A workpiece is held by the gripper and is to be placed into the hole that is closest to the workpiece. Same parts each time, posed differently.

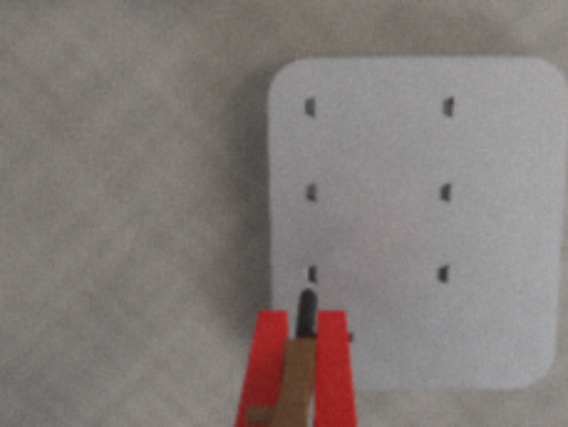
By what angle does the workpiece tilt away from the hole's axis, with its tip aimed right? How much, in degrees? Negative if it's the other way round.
0.0
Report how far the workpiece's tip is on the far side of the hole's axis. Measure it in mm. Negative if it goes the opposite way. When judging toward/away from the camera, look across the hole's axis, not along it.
0
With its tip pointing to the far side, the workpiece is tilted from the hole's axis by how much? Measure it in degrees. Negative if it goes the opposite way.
0.0
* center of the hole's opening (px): (311, 274)
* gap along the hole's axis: 11 mm

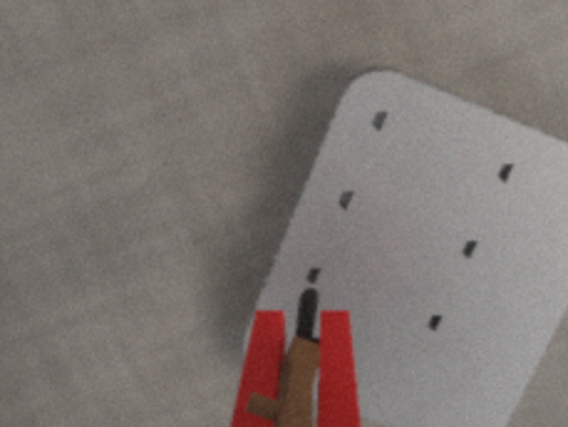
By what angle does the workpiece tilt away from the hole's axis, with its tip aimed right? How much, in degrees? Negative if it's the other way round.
0.0
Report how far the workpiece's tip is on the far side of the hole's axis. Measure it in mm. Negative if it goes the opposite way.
0
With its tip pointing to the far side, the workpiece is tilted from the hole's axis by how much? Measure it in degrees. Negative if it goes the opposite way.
-0.3
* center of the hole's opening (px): (313, 275)
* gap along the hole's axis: 9 mm

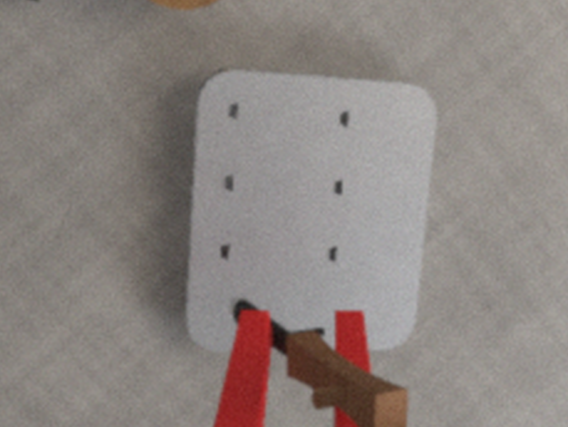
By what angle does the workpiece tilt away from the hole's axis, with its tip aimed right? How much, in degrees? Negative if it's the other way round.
-18.5
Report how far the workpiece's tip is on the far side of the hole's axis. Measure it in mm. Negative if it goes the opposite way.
-2
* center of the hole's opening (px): (224, 251)
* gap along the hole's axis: 50 mm
